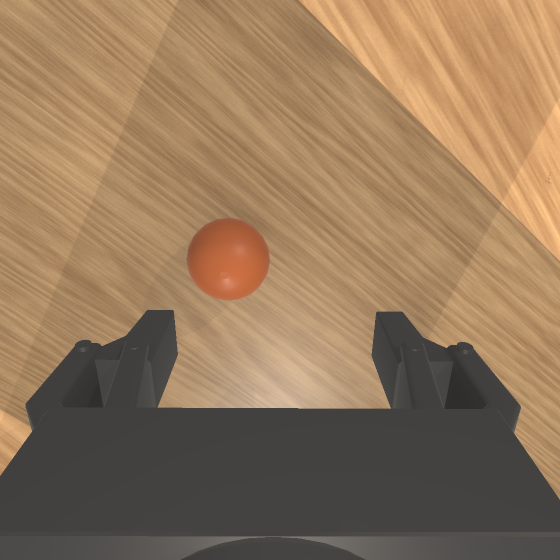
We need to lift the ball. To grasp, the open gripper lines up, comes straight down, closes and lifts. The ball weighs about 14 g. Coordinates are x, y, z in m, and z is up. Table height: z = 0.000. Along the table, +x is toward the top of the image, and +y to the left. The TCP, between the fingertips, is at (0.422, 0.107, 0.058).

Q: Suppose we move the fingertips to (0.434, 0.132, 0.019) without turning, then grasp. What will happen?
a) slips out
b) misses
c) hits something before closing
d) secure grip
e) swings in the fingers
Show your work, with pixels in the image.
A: Open fingertips: (135, 264) and (302, 265)
Their height above the table: 0.019 m
Way in: clear.
The fingers overlap it by 0.016 m from their tips.
Width at the pads: 0.034 m
Once gripped, the pads press on it about 10° from head-on.
Weight: about 14 g
Center of mass: (228, 259), 0.002 m horizontally from the middle of where it's gripped
The pads can hold that.
Answer: d

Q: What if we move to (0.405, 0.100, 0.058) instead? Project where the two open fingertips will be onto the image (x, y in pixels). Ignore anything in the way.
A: (199, 371) and (389, 372)

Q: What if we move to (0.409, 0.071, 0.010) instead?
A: (275, 306) and (426, 307)

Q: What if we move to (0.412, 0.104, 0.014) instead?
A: (204, 304) and (360, 305)

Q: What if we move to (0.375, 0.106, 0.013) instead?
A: (205, 370) and (350, 370)

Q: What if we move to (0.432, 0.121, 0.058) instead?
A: (133, 309) and (336, 310)

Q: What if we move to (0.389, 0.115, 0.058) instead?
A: (162, 407) and (346, 408)
